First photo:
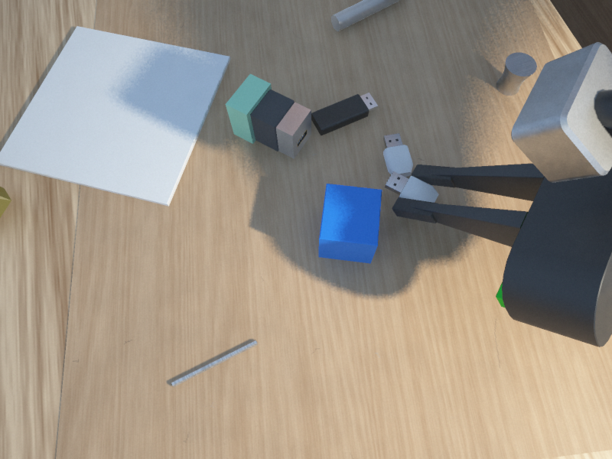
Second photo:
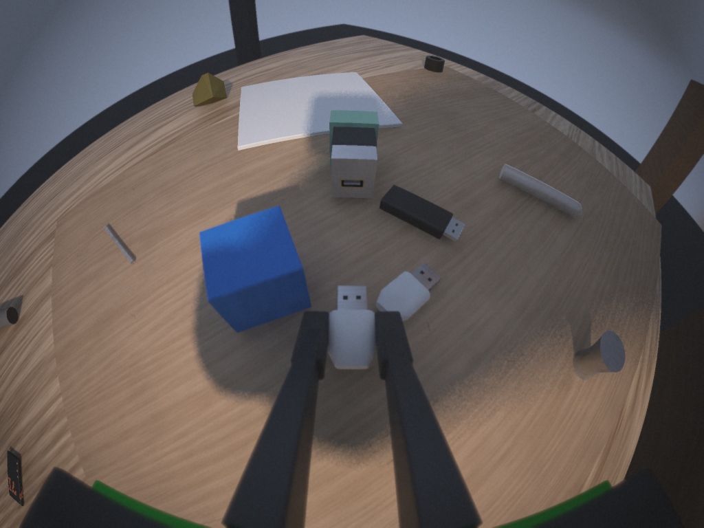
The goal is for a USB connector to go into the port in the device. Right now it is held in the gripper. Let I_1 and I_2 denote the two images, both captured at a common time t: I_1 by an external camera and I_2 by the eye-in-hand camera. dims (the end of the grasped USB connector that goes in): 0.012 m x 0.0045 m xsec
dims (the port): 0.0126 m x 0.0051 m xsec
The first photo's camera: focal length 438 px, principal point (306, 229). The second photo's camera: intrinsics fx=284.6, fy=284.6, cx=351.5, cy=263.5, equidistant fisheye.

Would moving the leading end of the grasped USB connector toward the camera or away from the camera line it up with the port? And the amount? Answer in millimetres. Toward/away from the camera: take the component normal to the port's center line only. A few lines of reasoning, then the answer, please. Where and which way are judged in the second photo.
The second photo: tip at (351, 287), port at (352, 183)
The first photo: tip at (388, 179), port at (302, 138)
Let g be the gap along the axis, d the offset away from the second photo's camera, and s the offset to the right in the second photo
s ≈ -0.2 mm
In the second photo it looks 43.0 mm out along the axis: 0.66 g + 0.75 d = 43.0
In the first photo it looks 65.0 mm out along the axis: 0.95 g + 0.27 d + 0.14 s = 65.0
Solving: g = 69.6 mm, d = -3.9 mm
Final answer: away, 3.9 mm

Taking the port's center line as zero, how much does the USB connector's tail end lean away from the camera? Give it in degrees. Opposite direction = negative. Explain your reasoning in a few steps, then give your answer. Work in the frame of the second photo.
If it were straight, the USB connector would be seen about 62° from end-on
It's seen about 63° from end-on
Its tail end leans 63 - 62 = 1° away from the camera, so its tip points toward the camera
Final answer: 1
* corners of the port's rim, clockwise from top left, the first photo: (306, 129), (306, 134), (297, 146), (297, 142)
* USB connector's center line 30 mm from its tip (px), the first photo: (429, 199)
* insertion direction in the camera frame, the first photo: [-0.86, -0.47, 0.21]
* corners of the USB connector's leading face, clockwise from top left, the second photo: (337, 285), (366, 285), (365, 289), (337, 289)
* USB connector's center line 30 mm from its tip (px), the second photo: (352, 357)
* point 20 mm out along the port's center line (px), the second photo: (352, 208)
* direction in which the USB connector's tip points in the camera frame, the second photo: [0.00, -0.85, 0.53]
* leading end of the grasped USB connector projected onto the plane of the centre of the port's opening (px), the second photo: (351, 178)
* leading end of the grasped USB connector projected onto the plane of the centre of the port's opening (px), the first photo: (301, 135)
